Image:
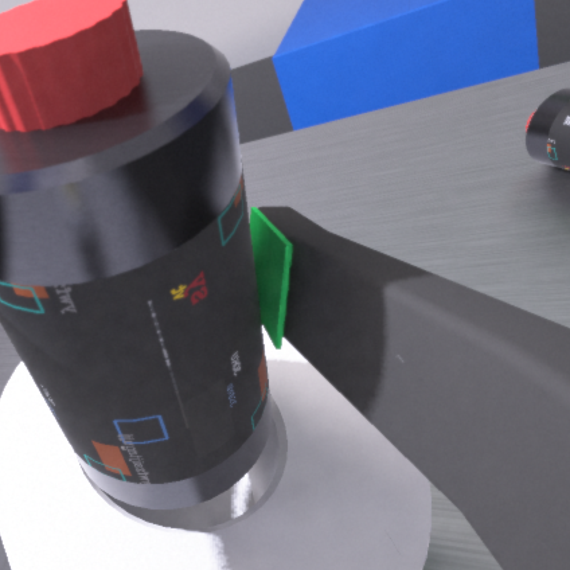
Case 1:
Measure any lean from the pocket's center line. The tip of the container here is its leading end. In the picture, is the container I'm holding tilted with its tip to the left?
No
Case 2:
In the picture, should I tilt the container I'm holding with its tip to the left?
Yes
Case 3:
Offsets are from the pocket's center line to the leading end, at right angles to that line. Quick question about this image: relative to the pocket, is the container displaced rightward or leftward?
It's displaced leftward.
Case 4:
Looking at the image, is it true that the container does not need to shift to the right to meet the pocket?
No
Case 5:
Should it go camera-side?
No.
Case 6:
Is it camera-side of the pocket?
Yes.
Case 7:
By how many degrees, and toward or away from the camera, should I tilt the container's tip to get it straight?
2 degrees, toward the camera.
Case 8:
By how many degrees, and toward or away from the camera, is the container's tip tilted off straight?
2 degrees, away from the camera.
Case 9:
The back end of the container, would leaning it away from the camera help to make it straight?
Yes
